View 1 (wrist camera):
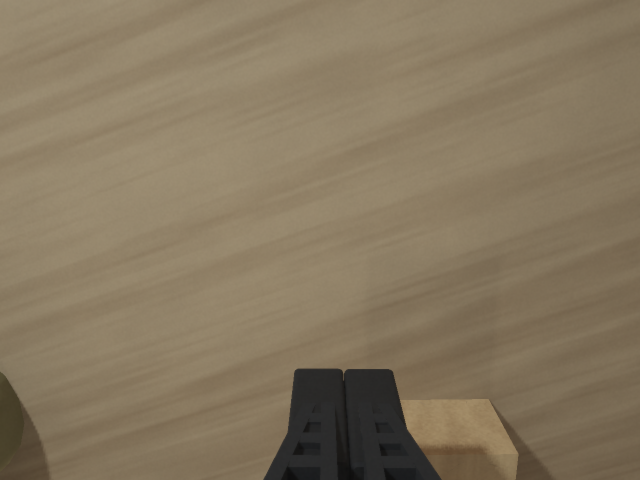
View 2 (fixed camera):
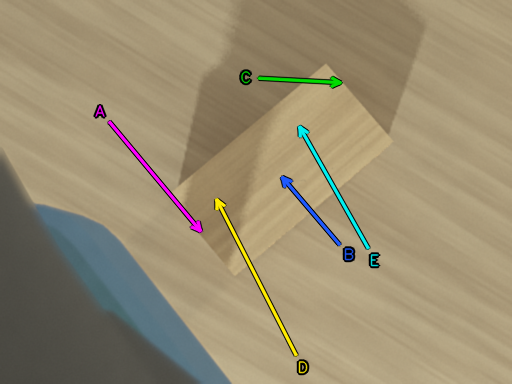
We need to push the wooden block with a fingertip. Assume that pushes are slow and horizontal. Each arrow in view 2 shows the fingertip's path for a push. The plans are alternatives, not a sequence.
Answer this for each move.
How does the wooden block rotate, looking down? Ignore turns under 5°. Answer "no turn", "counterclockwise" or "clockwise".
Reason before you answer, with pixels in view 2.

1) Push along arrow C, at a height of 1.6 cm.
Center of mass: (279, 172)
Path: (259, 78) to (340, 82)
Looking along the push, its line passes 3.8 cm left of the center of mass.
Pushing on the left turns it clockwise.
Answer: clockwise

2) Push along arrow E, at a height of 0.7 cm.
Center of mass: (279, 172)
Path: (368, 247) to (299, 127)
Looking along the push, its line passes 1.7 cm right of the center of mass.
Pushing on the right turns it counterclockwise.
Answer: counterclockwise
